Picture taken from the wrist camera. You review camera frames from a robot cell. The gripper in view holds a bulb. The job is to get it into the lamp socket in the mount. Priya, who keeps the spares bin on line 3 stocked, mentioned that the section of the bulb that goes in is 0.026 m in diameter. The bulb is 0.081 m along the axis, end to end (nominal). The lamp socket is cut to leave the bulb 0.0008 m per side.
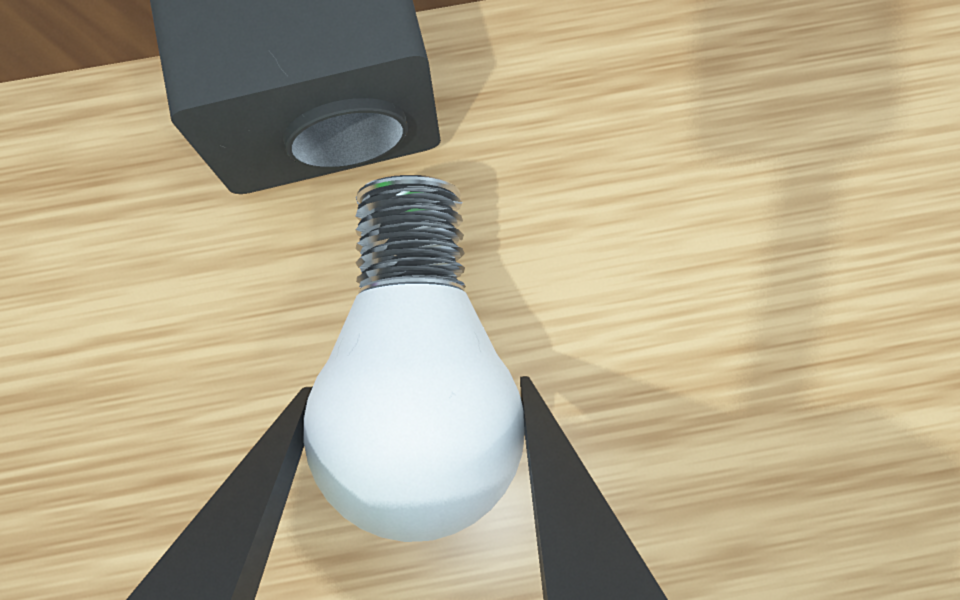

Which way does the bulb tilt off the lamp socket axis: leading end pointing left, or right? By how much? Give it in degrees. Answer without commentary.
right, 11°
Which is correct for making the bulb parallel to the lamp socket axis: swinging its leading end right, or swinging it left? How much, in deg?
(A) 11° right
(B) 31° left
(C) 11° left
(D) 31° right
C
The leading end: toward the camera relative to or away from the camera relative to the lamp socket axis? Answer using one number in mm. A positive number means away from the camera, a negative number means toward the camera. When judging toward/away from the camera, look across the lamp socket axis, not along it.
-0.8
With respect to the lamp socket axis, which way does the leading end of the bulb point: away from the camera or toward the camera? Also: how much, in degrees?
toward, 1°
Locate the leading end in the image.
(408, 192)
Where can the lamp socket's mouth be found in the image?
(347, 141)
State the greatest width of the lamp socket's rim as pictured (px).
112 px
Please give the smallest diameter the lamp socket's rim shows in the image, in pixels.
50 px
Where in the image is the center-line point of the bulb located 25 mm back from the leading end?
(411, 293)
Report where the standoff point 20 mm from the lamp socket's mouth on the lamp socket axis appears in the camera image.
(365, 215)
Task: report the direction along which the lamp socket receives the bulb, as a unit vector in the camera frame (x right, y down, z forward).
[-0.24, -0.94, 0.24]
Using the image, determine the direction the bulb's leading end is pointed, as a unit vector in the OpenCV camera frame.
[-0.05, -0.97, 0.23]
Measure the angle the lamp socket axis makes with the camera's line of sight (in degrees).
64°
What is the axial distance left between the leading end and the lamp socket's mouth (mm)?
17.1 mm
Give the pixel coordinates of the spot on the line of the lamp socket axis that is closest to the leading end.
(362, 204)
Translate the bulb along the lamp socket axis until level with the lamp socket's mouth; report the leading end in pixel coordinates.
(393, 129)
